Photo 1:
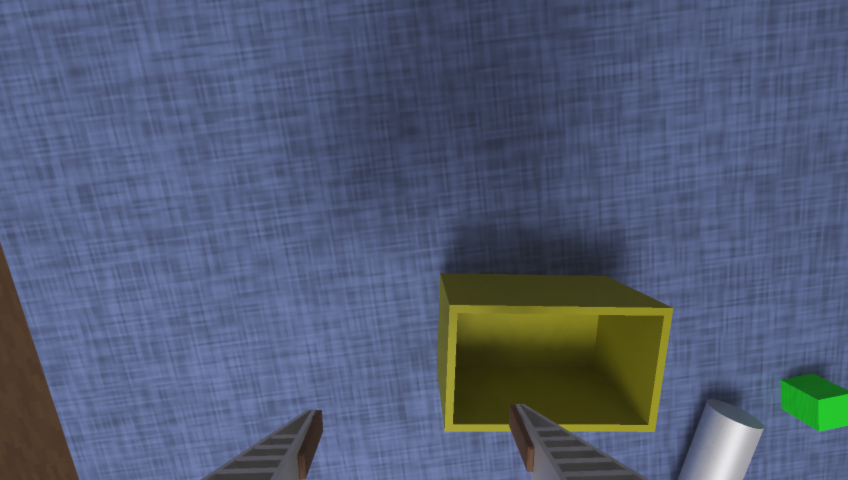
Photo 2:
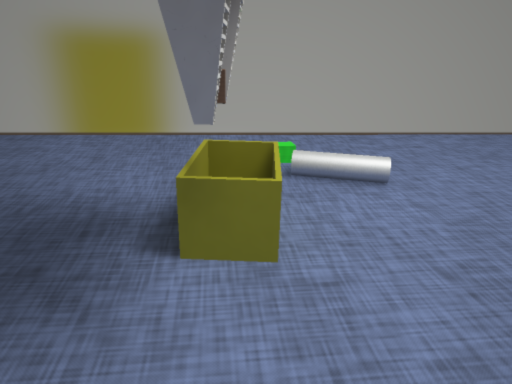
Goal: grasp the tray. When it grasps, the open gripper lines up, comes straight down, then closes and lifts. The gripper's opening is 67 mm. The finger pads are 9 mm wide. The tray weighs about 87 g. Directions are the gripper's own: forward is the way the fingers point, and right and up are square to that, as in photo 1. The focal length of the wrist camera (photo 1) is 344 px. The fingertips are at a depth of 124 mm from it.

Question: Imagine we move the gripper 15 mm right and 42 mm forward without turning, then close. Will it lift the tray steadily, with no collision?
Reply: No

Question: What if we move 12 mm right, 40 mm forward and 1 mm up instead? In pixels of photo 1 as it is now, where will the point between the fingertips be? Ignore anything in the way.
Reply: (440, 359)

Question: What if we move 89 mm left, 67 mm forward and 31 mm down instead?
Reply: (257, 391)
